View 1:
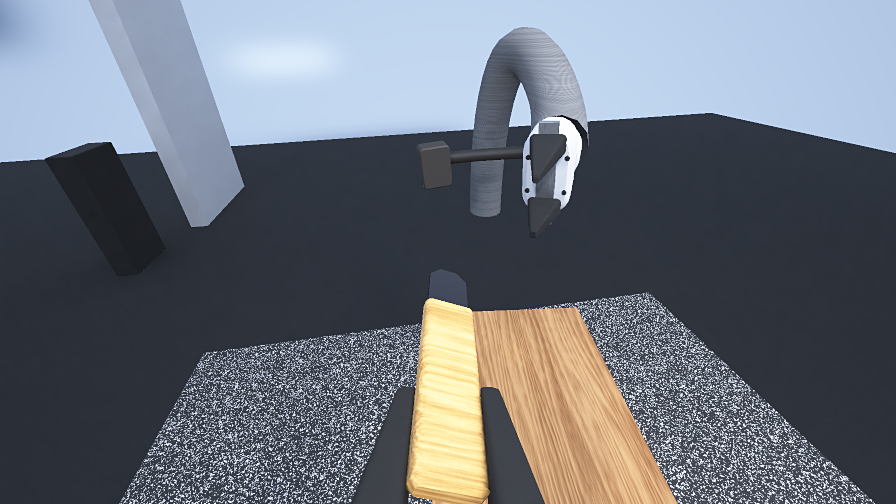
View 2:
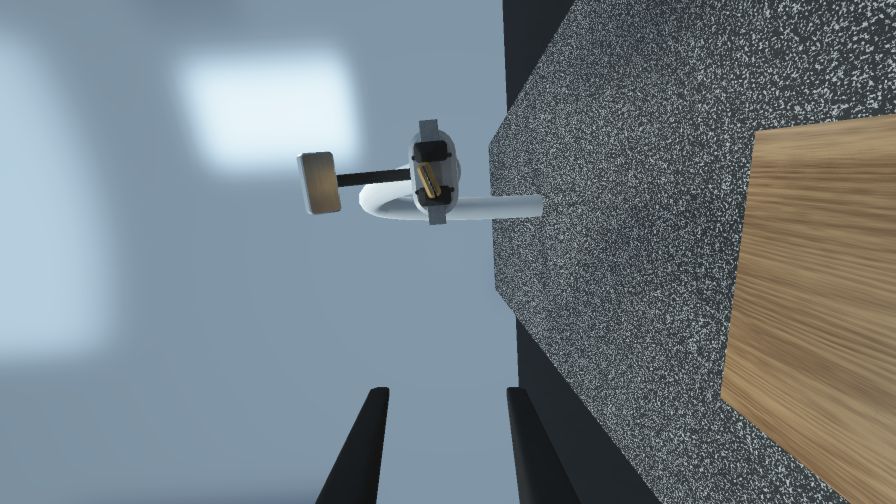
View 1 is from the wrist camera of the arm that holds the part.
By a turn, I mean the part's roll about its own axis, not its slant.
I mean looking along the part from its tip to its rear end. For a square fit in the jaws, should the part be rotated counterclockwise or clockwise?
Clockwise

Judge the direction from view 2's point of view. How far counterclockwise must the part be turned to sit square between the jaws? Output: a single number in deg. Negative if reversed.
-18

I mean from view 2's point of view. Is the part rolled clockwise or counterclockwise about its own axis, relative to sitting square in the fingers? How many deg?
Counterclockwise, 18°
